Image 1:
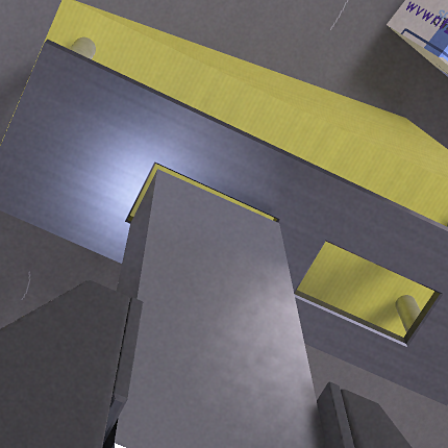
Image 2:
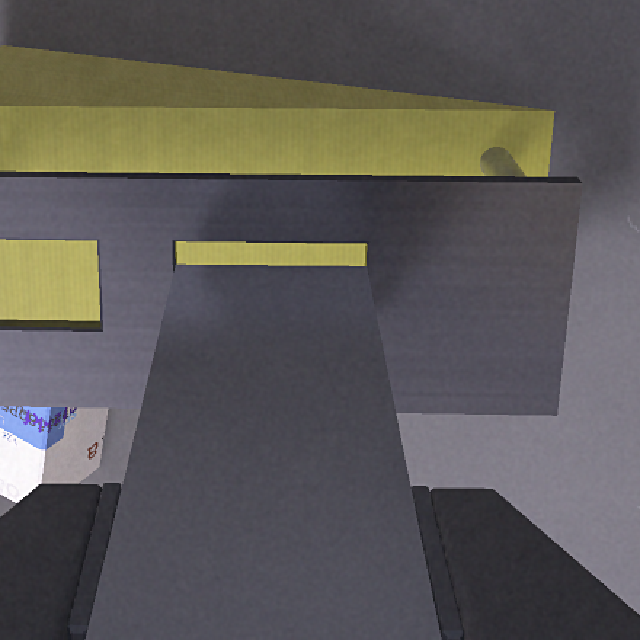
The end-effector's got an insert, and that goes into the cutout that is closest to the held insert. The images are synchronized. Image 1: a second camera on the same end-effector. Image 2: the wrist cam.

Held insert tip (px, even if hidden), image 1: (204, 220)
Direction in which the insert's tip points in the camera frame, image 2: [0.04, -0.33, 0.94]
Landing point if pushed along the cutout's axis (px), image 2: (270, 296)
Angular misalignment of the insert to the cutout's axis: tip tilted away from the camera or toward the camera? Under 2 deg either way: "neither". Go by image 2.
neither
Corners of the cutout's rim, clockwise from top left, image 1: (155, 164), (277, 219), (246, 273), (127, 220)
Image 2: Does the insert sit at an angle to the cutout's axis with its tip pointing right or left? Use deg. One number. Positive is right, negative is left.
0
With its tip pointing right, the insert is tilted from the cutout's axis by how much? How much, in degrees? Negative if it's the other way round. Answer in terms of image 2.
0
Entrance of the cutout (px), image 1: (202, 220)
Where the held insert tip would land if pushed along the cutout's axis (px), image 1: (204, 215)
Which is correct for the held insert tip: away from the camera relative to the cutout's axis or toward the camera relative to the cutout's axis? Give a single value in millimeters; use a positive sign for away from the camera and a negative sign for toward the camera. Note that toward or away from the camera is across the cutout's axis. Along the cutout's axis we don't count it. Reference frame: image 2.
1.2
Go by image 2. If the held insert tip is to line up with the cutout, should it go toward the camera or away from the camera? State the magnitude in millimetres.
Toward, 1.2 mm
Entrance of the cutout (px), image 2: (270, 288)
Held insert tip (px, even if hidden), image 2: (270, 304)
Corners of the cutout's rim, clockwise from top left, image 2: (175, 242), (367, 244), (363, 333), (176, 330)
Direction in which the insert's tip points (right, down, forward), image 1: [0.02, -0.33, 0.94]
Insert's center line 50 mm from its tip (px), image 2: (266, 523)
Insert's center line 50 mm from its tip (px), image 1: (204, 383)
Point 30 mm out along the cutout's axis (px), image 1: (200, 300)
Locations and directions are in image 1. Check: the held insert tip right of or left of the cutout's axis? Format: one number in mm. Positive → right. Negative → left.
0.5
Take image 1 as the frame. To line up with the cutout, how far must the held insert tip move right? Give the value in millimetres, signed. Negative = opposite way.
-0.5
